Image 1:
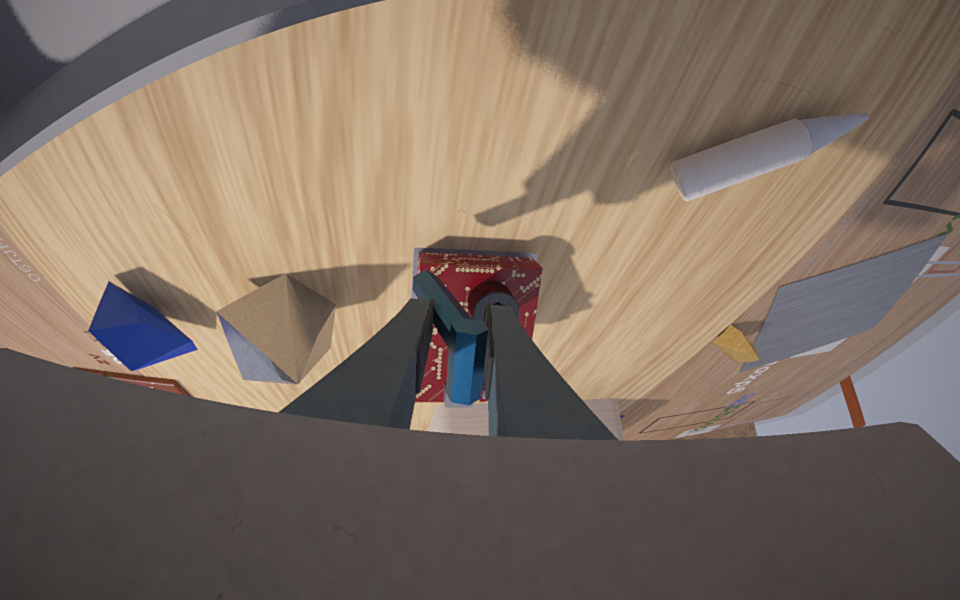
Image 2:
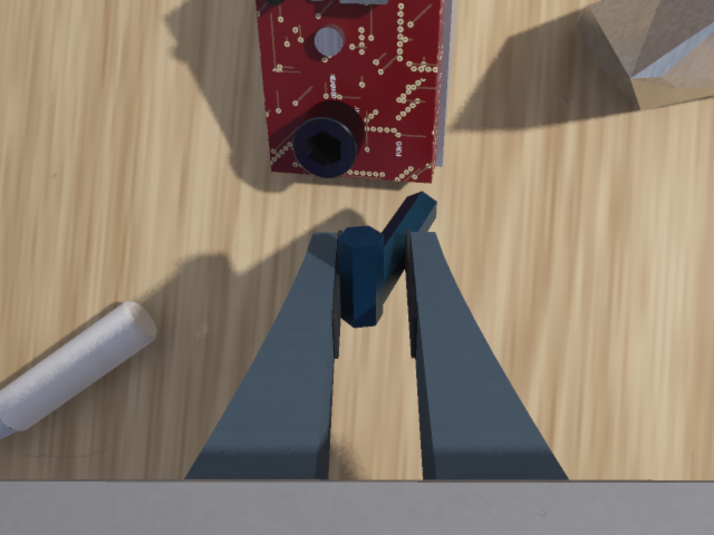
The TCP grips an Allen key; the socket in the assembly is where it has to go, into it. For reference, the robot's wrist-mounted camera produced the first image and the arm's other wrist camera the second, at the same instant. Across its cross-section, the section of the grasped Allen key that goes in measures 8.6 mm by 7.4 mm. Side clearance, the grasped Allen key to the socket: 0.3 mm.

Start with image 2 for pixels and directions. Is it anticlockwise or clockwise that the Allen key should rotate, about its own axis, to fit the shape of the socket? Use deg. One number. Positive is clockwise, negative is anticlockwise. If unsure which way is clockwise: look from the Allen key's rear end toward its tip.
0

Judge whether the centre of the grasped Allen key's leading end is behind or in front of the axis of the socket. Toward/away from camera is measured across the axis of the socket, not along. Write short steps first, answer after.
Image 2: tip at [422, 206], socket at [324, 149]
Image 1: tip at [424, 282], socket at [496, 314]
Let g be the gap along the axis, d the offset away from image 2's camera, and s the offset to the right in image 2
s ≈ 26.6 mm
In image 2 it looks 0.8 mm out along the axis: 0.47 g + 0.87 d - 0.14 s = 0.8
In image 1 it looks -18.6 mm out along the axis: 0.45 g - 0.59 d - 0.67 s = -18.6
Solving: g = 3.0 mm, d = 3.6 mm
=> Behind

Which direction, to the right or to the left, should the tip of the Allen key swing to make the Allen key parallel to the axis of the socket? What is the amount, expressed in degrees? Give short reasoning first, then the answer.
Tip at [422, 206]
30 mm back along its center line: [379, 271]
If it were straight, that would be at [406, 276]
The difference has a component of 27.0 px to the left
At about 4.87 px/mm, that's 27.0 / 4.87 = 5.5 mm
Its rear end leans asin(5.5 / 30) = 11° that way, so its tip points to the right
=> Left, 11 degrees
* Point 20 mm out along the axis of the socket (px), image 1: [510, 342]
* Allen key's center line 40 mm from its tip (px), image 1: [468, 343]
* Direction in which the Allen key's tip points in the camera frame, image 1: [-0.35, -0.38, 0.86]
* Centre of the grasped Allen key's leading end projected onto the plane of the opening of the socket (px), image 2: [423, 199]
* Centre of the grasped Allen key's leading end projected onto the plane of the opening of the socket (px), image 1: [424, 278]

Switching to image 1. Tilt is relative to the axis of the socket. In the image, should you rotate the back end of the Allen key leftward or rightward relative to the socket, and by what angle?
Leftward, 10°

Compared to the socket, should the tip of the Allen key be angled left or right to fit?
Right.
